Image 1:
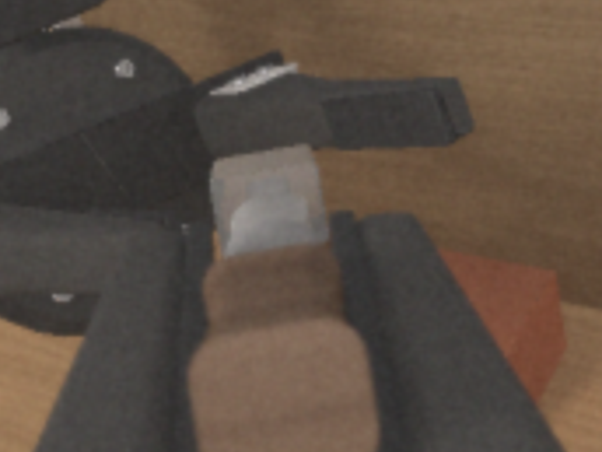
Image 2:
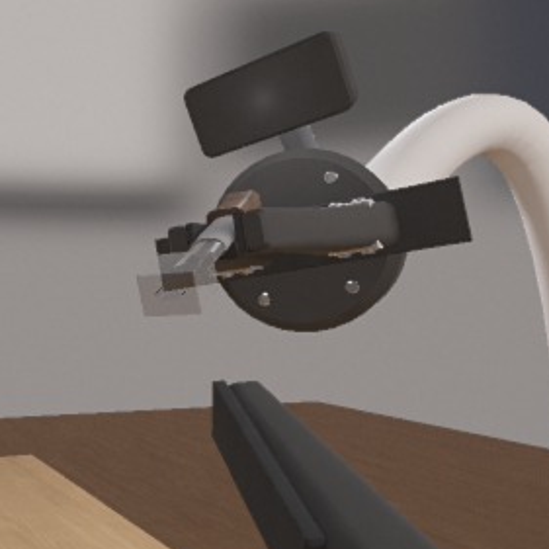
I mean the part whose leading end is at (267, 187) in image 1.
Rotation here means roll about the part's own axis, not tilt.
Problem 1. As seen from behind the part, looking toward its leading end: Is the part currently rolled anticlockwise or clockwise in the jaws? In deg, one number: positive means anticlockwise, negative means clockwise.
5
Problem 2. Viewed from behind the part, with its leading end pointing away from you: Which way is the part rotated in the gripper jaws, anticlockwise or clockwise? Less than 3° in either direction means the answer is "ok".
anticlockwise
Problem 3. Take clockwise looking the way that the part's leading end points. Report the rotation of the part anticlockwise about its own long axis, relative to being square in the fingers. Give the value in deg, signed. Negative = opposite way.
5
